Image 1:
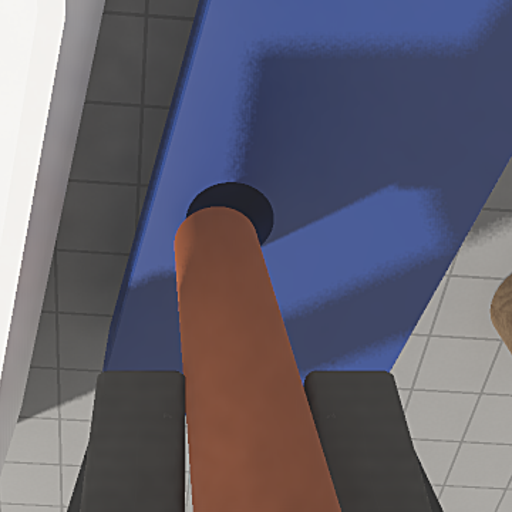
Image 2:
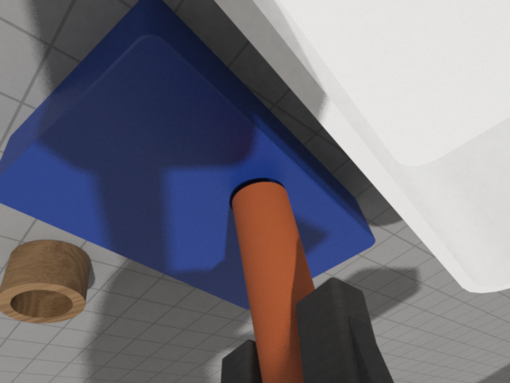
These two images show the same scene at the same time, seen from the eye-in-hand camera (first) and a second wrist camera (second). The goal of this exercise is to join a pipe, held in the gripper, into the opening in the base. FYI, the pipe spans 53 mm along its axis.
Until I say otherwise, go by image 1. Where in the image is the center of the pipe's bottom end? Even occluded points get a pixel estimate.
(215, 243)
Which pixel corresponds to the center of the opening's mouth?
(229, 220)
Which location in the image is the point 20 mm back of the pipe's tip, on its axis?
(231, 328)
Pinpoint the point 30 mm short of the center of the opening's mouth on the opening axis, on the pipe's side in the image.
(244, 361)
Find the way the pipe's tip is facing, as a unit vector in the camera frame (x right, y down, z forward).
[-0.06, -0.42, 0.91]
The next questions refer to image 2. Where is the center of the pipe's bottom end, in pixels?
(259, 200)
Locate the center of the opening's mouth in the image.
(258, 198)
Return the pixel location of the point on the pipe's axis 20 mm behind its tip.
(278, 281)
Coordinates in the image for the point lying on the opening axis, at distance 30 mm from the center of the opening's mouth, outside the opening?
(287, 316)
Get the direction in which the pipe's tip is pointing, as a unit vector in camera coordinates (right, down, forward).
[-0.17, -0.77, 0.62]
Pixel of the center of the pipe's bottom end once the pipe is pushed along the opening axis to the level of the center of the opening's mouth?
(257, 190)
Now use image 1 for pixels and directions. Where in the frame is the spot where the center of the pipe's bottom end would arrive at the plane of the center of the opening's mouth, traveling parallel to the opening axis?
(215, 231)
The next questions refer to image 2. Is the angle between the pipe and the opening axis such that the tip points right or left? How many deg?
1° right
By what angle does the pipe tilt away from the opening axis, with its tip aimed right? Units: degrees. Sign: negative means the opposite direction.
1
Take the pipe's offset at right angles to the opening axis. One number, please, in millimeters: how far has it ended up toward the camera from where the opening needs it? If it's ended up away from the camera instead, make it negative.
+3.0 mm
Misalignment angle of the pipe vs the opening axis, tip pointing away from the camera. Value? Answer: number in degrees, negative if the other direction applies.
-4
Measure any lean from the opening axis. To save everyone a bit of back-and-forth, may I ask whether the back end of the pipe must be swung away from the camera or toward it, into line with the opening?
Toward
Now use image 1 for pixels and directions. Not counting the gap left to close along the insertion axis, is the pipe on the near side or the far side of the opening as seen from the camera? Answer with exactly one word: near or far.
far
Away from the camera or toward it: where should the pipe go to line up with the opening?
Toward it
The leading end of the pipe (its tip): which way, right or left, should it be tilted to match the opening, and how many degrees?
Right, 4°
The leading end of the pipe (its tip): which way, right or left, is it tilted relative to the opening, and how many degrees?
Left, 4°
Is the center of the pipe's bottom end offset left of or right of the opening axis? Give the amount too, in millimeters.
2.4 mm left
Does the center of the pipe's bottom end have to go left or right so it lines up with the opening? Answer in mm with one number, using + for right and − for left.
2.4
